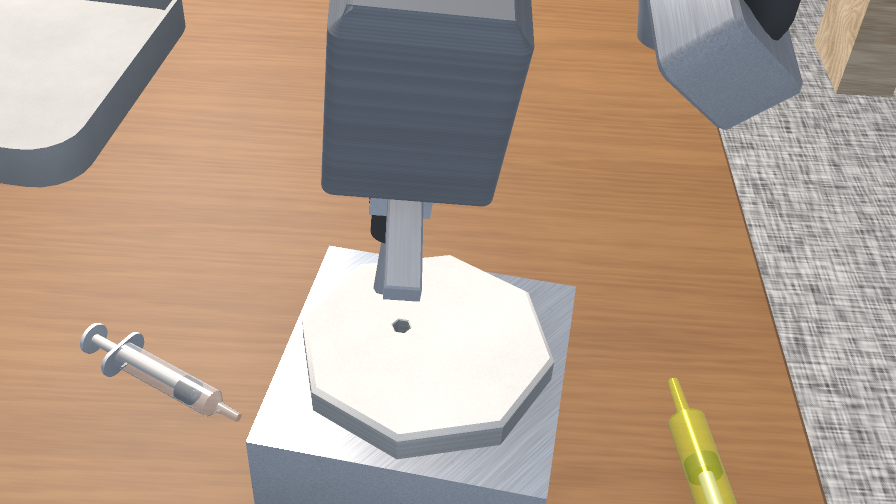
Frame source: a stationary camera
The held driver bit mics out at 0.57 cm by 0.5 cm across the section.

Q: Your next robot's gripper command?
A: Tilt the held driver bit's top 8° to the left and 14° toward the viewer, pivoting on its tip. Shift the held driver bit 6.8 mm to the right and 0.8 mm toward the viewer. Then slide it straight in.
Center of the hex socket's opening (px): (401,325)
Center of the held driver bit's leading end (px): (381,290)
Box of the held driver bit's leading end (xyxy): [373, 286, 389, 295]
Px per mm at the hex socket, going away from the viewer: 2.2
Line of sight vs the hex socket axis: 44°
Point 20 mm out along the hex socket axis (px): (402,282)
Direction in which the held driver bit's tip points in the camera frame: [-0.18, 0.87, 0.46]
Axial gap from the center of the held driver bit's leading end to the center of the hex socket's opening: 15.5 mm
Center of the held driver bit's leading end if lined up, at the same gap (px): (402,292)
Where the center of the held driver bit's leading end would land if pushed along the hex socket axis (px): (381,324)
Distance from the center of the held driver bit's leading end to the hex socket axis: 6.8 mm
